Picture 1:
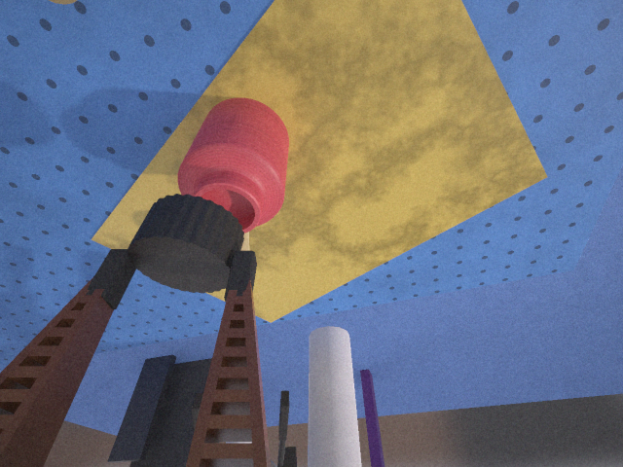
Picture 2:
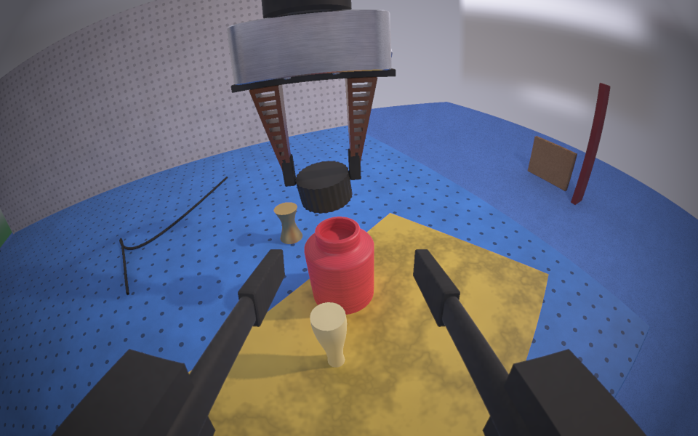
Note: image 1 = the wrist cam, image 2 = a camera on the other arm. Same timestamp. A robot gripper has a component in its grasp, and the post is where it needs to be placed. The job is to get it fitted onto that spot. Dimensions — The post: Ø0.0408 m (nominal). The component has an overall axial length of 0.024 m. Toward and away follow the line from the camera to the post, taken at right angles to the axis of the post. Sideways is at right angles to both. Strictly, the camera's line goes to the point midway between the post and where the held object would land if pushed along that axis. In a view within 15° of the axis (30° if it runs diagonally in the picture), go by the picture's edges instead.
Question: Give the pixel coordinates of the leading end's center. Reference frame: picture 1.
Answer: [198, 227]
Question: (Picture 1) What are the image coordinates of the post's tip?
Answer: [226, 211]
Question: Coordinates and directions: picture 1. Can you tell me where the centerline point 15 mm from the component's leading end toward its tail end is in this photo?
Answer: [188, 251]
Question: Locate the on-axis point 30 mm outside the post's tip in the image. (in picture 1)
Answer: [215, 250]
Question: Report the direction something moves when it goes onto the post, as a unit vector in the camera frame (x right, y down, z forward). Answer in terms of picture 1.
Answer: [-0.01, -0.71, 0.70]
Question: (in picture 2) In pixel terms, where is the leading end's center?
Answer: [326, 197]
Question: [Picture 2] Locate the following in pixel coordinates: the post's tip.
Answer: [337, 228]
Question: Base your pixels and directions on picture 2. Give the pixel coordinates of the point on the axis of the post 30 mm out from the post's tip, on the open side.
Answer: [334, 199]
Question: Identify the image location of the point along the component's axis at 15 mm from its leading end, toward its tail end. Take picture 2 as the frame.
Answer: [323, 183]
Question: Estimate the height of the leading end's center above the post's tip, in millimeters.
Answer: 26
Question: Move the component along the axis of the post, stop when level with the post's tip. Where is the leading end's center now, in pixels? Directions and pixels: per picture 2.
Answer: [329, 221]
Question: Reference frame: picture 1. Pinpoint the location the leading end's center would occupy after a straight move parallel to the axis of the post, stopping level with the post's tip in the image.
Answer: [210, 194]
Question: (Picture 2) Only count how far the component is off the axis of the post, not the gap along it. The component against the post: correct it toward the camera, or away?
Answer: toward the camera
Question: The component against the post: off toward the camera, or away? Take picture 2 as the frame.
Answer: away
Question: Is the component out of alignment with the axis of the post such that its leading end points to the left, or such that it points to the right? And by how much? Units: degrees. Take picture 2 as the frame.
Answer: 5° right
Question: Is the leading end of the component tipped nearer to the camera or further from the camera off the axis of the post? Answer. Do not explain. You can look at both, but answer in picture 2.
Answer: Further
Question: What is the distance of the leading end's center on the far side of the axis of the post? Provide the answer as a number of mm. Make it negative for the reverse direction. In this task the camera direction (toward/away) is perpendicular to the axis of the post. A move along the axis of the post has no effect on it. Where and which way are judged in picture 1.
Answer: -9
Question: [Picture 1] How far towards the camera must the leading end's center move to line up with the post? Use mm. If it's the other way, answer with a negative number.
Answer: -9
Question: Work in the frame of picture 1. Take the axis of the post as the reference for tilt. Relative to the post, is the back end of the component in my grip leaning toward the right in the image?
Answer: No
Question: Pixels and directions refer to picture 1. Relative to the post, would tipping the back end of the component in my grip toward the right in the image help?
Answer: Yes
